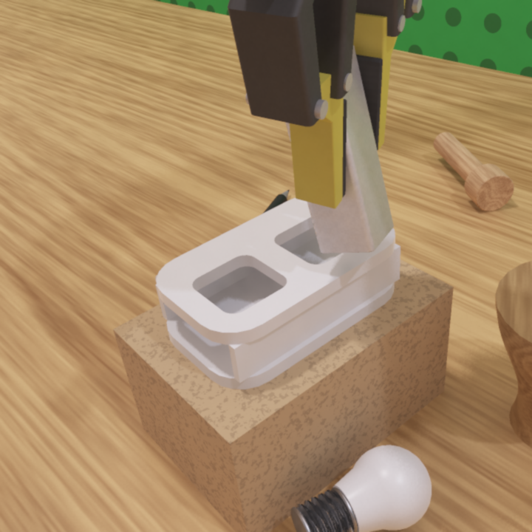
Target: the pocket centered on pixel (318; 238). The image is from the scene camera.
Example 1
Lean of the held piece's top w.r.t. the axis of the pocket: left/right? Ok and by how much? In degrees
left, 11°
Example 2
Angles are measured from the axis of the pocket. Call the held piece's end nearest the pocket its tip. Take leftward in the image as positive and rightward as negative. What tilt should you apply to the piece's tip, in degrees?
11°
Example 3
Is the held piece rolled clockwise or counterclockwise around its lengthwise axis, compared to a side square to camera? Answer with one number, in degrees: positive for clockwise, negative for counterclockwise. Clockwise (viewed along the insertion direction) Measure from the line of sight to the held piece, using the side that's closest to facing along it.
29
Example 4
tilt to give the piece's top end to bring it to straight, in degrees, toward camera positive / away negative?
+11°
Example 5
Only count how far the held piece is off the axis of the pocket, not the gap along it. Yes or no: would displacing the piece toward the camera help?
No
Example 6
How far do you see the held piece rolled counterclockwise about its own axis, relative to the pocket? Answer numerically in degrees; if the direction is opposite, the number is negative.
22
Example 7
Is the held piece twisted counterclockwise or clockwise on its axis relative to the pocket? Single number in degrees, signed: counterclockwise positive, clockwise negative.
22
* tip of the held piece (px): [357, 239]
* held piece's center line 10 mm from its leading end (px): [350, 211]
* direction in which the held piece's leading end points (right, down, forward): [0.27, 0.88, 0.38]
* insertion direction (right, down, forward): [0.09, 0.81, 0.58]
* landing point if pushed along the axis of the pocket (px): [358, 265]
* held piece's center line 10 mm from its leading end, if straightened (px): [357, 213]
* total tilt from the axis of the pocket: 16°
